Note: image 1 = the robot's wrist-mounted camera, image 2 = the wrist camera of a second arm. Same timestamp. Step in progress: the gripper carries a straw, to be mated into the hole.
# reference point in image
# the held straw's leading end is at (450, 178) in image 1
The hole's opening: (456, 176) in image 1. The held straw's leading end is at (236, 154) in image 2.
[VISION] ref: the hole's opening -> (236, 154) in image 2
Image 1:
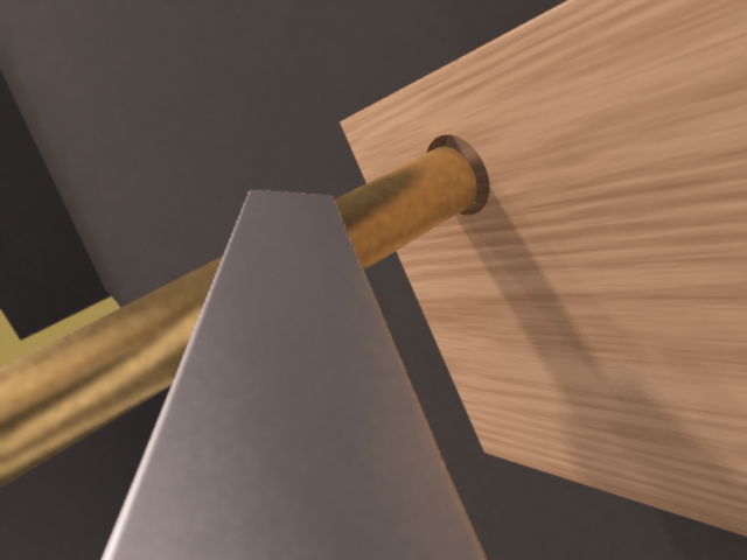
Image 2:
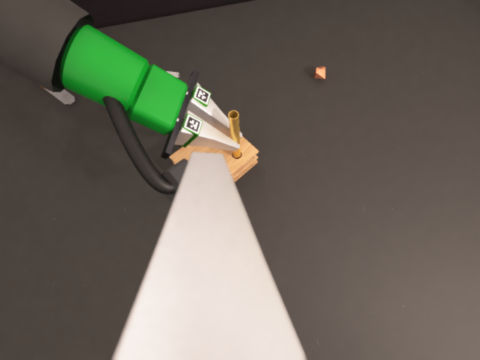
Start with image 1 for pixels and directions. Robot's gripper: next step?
It's lined up and straight, so push it straight in.
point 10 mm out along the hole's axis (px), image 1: (410, 201)
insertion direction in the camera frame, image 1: [0.74, -0.46, 0.48]
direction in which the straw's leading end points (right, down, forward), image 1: [0.74, -0.46, 0.48]
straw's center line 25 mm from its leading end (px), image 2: (235, 143)
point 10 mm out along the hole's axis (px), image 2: (236, 150)
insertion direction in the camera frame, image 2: [0.03, 0.39, 0.92]
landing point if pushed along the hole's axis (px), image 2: (236, 154)
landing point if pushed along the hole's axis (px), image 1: (456, 176)
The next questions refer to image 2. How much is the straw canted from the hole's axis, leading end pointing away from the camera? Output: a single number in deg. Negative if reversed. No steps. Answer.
0.0
